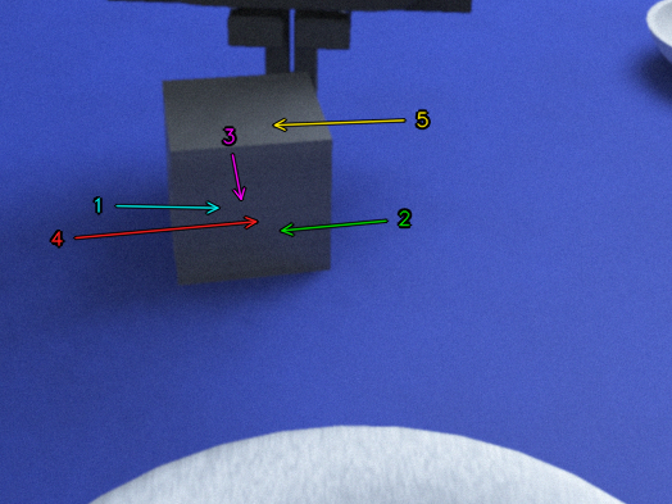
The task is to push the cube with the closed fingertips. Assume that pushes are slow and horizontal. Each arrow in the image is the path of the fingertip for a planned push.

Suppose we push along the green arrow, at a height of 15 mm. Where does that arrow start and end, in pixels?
From [386, 220] to [282, 230]

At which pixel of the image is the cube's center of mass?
[245, 174]

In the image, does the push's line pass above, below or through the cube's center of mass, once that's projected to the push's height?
Below it

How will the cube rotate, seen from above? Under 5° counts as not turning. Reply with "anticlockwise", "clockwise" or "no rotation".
clockwise
